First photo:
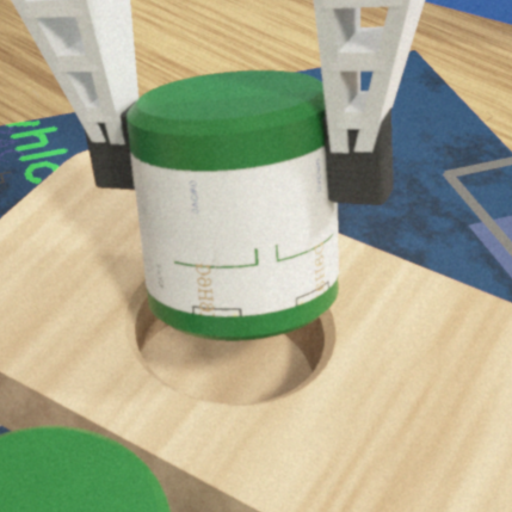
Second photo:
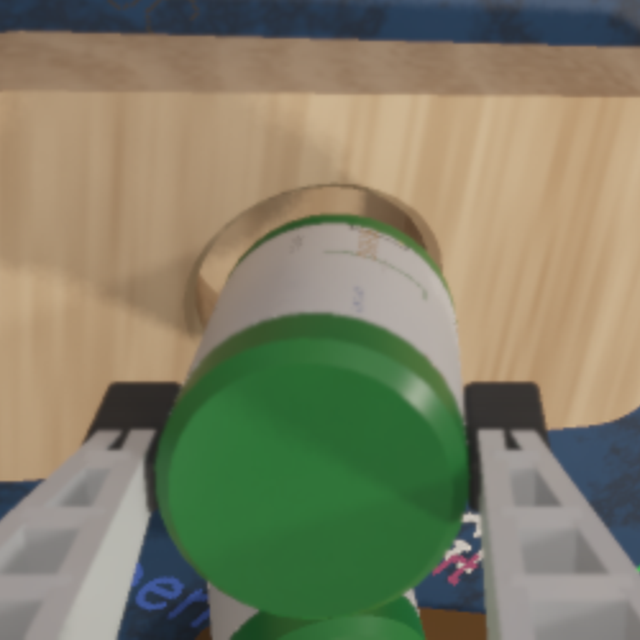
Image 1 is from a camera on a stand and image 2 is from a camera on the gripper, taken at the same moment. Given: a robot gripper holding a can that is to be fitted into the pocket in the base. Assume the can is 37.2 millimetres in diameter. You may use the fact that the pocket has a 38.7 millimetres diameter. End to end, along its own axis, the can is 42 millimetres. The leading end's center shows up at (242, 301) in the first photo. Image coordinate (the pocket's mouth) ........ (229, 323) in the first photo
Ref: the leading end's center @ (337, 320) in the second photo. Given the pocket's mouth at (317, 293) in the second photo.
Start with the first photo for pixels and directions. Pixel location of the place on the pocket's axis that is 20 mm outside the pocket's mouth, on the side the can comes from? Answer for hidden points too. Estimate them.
(237, 250)

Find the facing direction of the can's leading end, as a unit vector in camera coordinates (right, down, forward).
[0.12, 0.89, 0.44]

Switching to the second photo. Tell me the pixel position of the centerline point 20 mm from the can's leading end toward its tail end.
(326, 390)

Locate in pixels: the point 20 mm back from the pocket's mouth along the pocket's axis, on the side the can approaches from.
(340, 384)

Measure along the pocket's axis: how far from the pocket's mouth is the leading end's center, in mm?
7.1 mm

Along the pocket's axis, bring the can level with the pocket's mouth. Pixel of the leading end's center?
(329, 290)

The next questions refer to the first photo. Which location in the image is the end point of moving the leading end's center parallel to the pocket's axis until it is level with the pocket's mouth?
(239, 325)

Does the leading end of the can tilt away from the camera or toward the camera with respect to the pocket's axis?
Toward

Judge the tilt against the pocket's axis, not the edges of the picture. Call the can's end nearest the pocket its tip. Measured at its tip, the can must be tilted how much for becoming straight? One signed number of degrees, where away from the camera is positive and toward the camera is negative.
+19°

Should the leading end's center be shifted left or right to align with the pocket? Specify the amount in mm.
Left, 2.1 mm

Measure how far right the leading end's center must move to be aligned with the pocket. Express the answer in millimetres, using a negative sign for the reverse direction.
-2.1

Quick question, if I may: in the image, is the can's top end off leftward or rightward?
It is off 10° leftward.

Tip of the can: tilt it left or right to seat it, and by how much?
Left by 10°

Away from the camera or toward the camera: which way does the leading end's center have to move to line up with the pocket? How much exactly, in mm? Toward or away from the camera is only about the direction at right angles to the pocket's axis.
Away, 0.4 mm
